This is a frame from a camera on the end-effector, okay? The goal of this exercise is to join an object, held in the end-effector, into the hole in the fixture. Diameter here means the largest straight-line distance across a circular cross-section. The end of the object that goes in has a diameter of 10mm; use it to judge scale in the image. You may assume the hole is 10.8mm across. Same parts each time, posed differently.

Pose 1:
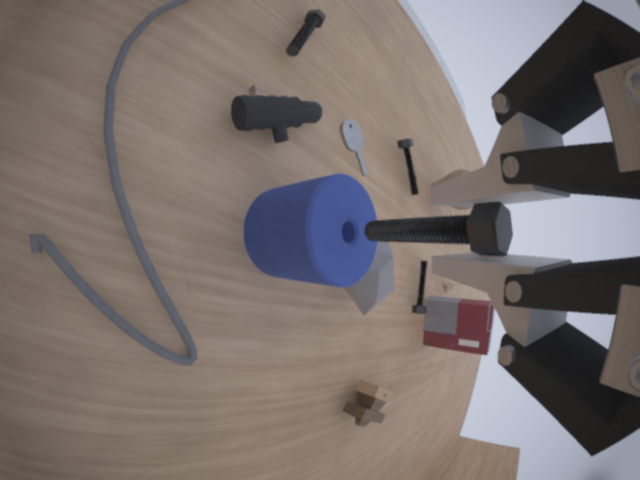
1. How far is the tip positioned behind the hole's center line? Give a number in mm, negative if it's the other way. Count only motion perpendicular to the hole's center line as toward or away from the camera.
3.6
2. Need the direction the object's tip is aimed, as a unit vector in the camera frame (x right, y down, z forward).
[-0.48, -0.02, 0.88]

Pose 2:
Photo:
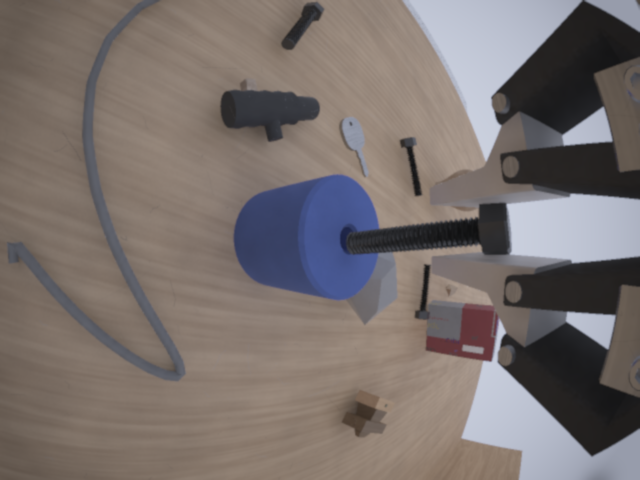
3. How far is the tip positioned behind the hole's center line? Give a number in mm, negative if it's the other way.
0.3
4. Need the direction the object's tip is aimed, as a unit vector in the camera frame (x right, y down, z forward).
[-0.71, 0.08, 0.70]

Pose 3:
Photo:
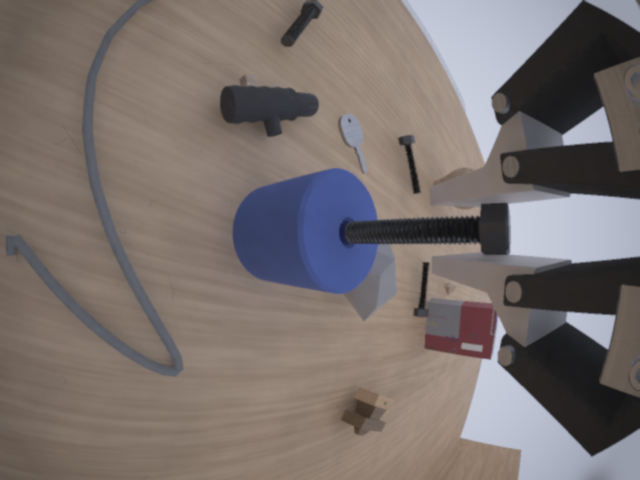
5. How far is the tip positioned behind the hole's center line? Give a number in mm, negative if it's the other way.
0.0
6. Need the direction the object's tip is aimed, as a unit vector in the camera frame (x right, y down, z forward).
[-0.72, 0.00, 0.69]

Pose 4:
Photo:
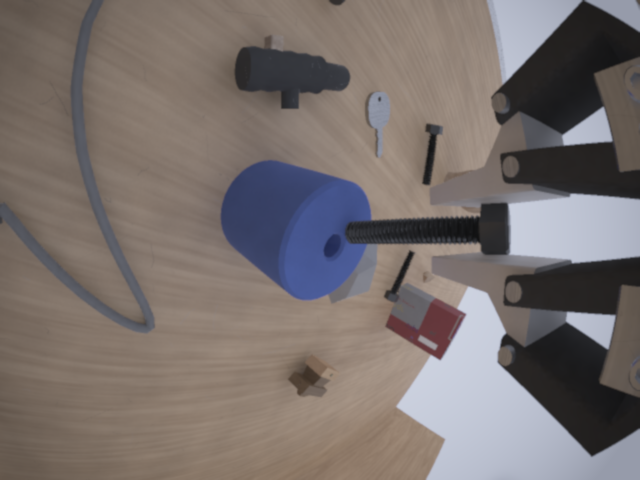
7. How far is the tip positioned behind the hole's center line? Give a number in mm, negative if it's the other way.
3.7
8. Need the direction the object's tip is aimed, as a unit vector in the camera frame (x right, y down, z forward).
[-0.72, 0.00, 0.69]

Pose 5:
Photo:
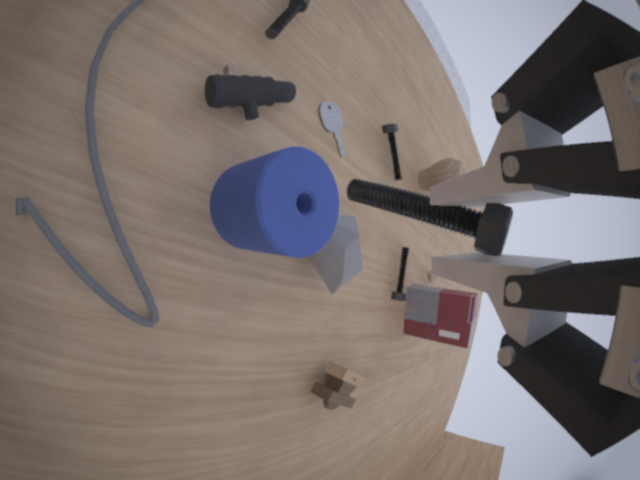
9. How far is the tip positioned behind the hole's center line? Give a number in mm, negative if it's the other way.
2.7
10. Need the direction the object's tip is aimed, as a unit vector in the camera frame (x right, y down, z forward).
[-0.71, -0.31, 0.64]

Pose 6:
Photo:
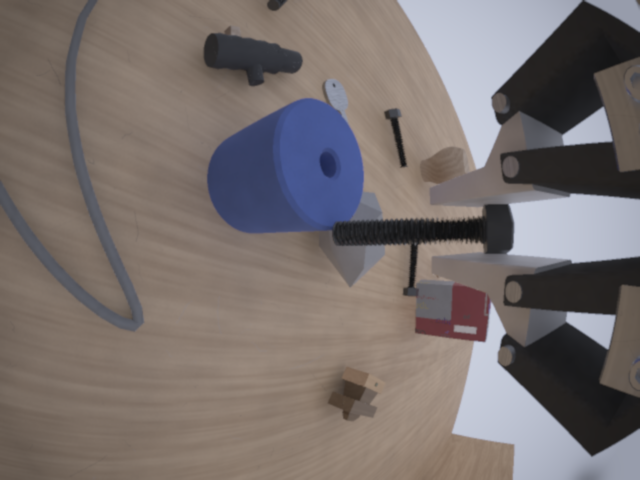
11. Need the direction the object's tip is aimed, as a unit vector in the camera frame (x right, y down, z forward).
[-0.88, 0.02, 0.48]

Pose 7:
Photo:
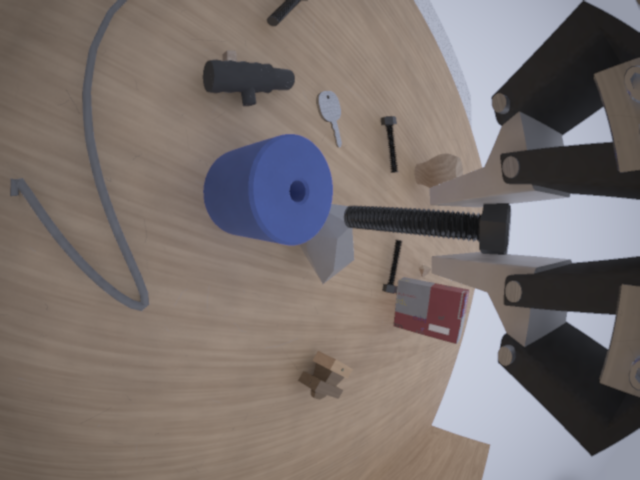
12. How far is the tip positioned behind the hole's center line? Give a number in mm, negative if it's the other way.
3.5
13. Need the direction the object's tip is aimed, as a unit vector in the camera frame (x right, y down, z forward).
[-0.74, -0.11, 0.67]
